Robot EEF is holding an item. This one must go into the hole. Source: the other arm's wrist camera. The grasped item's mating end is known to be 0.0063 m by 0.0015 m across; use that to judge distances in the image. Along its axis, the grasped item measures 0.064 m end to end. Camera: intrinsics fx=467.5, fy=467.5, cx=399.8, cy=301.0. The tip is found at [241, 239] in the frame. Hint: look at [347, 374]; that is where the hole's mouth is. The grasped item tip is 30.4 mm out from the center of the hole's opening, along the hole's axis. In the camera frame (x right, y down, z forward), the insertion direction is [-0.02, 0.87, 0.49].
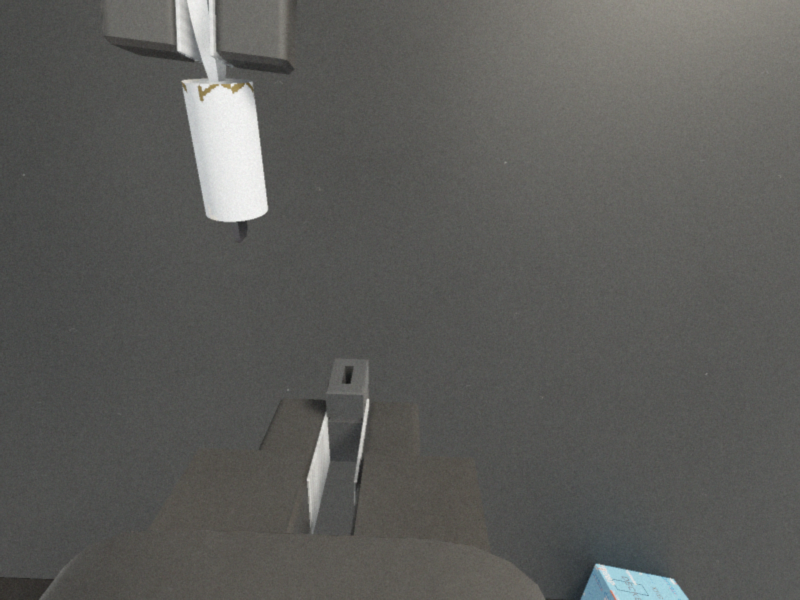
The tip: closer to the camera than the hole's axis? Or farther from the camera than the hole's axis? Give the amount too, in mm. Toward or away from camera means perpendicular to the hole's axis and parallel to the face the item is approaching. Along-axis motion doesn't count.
Farther, 16.4 mm
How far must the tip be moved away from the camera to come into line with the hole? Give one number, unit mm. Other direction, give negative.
-16.4
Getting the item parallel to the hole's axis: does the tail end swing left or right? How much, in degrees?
0°
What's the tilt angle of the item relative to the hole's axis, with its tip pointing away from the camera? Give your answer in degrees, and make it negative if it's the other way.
0
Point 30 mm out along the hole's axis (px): [343, 262]
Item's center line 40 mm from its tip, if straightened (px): [211, 42]
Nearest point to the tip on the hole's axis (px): [343, 260]
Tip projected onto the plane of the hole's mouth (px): [258, 347]
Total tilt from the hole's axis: 0°
